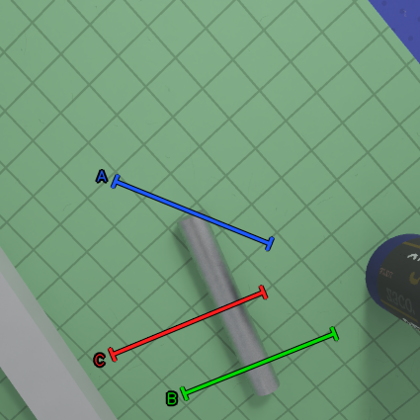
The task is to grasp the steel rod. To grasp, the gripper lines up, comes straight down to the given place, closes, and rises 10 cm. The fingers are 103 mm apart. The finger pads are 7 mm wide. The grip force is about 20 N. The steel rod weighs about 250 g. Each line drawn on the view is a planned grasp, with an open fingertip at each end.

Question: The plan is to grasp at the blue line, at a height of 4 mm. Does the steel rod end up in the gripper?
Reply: No.
